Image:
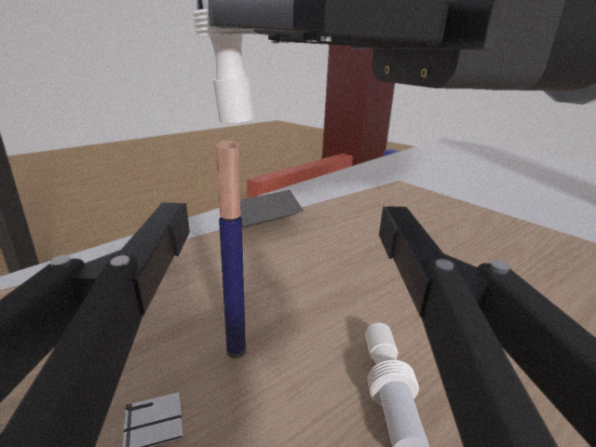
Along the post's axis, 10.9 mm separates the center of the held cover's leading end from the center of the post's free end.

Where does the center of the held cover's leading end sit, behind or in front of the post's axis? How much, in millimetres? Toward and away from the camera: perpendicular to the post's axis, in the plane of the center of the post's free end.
Unclear from this view: somewhere between 8.0 mm in front and 2.0 mm behind. I'd look again from closer, or from another side.
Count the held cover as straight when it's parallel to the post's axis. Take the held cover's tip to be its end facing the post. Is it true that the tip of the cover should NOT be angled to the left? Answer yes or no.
no
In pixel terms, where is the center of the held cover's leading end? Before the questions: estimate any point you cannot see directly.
(236, 119)
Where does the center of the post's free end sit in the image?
(226, 142)
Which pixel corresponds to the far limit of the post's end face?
(226, 140)
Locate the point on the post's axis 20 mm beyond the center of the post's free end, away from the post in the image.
(225, 100)
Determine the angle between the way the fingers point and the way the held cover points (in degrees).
96
